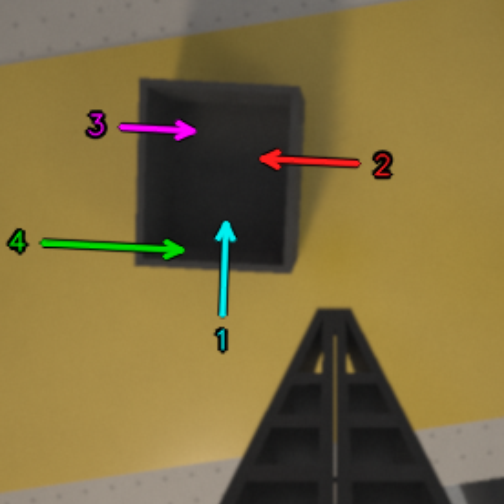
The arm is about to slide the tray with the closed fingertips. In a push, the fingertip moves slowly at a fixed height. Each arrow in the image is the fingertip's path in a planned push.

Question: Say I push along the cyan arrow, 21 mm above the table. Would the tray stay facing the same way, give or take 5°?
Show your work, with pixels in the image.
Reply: The push goes from (222, 314) to (226, 224).
In the image, it goes mostly up.
The center of mass is at (228, 177).
The push's line passes through the center of mass.
Pushing up, through the center of mass, slides it with almost no turn.
Answer: Yes.
